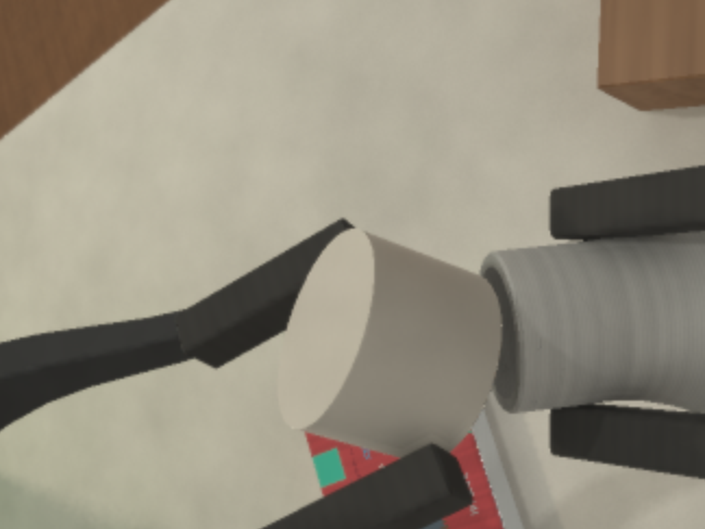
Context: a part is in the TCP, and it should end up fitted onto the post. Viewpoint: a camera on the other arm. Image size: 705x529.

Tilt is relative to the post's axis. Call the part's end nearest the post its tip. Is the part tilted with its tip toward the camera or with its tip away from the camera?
It's tilted 20° with its tip away from the camera.
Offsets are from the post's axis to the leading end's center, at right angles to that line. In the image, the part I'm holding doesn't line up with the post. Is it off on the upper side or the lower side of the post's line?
lower
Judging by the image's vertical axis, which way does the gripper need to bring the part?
Up
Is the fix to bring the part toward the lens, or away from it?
Away from the lens, 2.8 mm.
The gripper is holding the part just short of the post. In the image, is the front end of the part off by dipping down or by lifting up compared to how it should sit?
down
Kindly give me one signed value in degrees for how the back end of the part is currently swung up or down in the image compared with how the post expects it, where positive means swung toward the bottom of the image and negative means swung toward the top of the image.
-22°
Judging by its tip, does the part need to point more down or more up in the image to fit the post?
up
